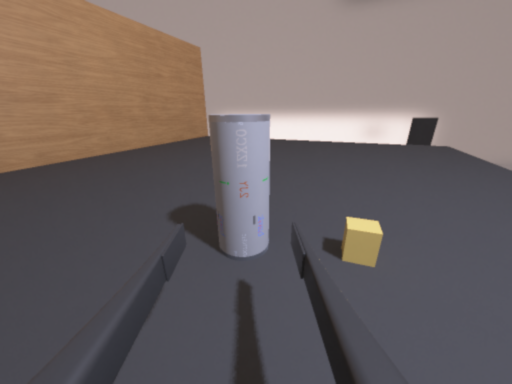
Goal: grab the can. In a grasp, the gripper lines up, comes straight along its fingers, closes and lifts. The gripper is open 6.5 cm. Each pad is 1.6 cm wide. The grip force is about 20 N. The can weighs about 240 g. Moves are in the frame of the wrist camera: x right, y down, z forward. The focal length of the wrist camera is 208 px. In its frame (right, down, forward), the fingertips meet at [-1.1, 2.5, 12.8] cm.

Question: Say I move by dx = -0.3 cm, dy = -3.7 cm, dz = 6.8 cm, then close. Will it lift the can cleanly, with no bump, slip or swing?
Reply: Yes

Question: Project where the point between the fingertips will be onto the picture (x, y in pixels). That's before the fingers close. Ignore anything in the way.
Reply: [240, 179]

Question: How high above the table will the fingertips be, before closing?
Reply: 7.6 cm

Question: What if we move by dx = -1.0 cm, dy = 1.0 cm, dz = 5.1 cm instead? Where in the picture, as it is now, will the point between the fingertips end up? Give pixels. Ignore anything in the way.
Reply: [231, 232]

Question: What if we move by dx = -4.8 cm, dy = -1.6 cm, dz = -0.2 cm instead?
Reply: [157, 206]

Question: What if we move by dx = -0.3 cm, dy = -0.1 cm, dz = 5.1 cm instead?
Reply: [240, 220]

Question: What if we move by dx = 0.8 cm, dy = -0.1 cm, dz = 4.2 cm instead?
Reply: [252, 222]

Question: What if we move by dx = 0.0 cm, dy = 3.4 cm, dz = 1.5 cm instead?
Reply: [240, 279]

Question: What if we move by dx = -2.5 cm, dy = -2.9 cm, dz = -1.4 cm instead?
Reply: [191, 186]

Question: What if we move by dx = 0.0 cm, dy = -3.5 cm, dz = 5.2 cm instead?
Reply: [243, 180]

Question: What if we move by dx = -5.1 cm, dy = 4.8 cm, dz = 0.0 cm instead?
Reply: [155, 311]
